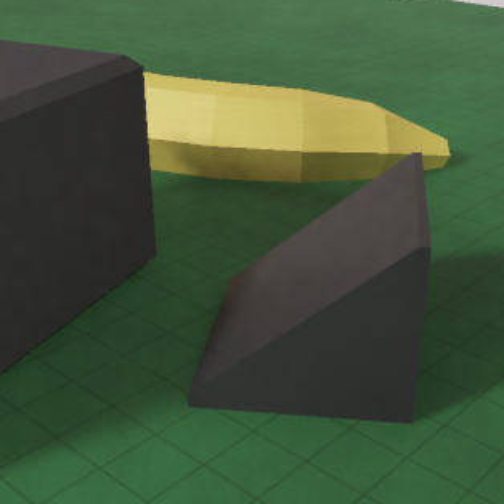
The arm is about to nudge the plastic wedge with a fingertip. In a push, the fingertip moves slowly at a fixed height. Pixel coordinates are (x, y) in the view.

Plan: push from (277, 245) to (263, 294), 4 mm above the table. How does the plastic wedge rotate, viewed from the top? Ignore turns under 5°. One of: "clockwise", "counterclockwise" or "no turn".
counterclockwise
